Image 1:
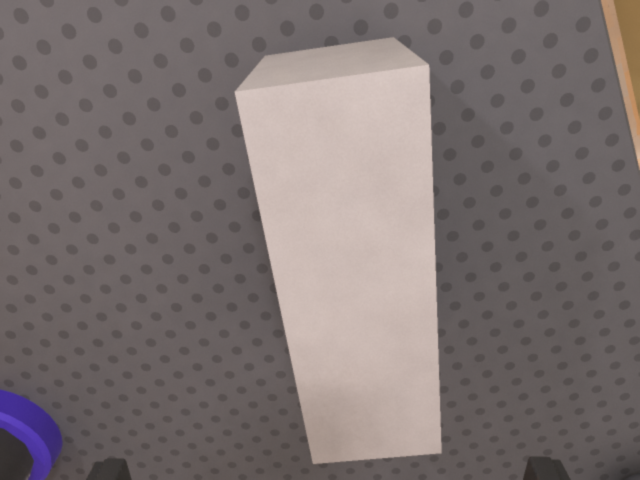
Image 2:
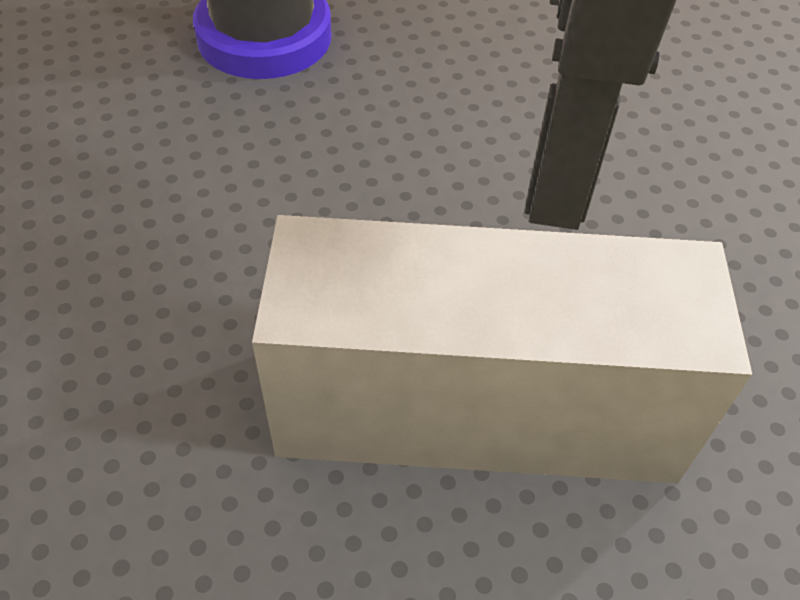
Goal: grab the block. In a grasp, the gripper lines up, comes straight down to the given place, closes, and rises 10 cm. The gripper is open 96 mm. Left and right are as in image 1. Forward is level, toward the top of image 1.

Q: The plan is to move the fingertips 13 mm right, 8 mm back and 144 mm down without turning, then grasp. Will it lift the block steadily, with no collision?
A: Yes

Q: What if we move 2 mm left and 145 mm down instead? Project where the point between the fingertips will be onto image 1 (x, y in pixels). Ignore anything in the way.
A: (321, 224)
